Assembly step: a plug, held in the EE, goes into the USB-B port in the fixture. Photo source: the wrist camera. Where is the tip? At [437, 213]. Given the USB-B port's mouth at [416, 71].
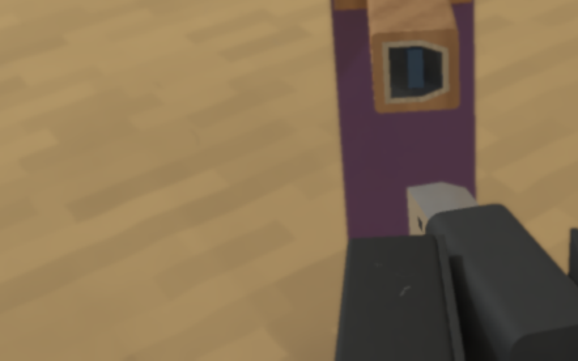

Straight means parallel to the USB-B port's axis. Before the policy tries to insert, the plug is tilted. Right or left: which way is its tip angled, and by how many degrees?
Left, 13 degrees

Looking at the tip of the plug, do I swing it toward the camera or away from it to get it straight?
Toward

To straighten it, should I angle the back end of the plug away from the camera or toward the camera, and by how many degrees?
Away from the camera, 11 degrees

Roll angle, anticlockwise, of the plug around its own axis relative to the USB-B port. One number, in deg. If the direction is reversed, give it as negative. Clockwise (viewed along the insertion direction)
0

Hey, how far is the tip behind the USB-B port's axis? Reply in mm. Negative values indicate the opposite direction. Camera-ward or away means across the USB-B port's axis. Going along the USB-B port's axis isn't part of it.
4
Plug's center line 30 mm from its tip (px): [531, 345]
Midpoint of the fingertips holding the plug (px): [506, 289]
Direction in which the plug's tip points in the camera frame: [-0.20, -0.15, 0.97]
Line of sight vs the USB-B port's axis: 29°
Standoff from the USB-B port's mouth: 29 mm
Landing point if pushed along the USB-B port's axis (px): [418, 93]
